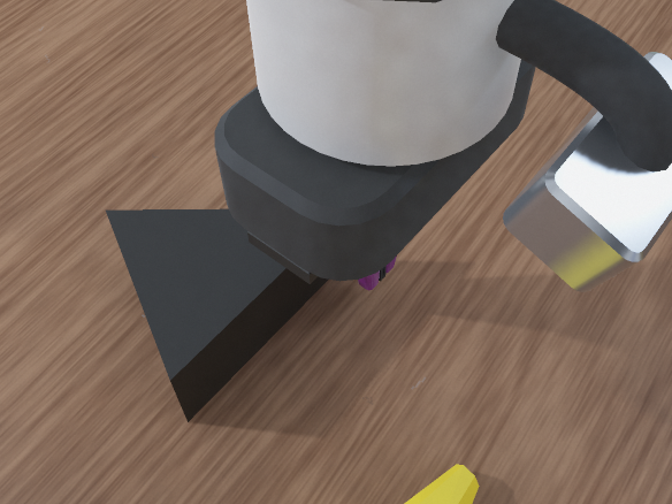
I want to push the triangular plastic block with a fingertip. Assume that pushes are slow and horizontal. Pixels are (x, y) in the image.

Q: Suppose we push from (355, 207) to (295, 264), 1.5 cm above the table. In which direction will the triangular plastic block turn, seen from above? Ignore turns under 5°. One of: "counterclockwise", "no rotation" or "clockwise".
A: clockwise
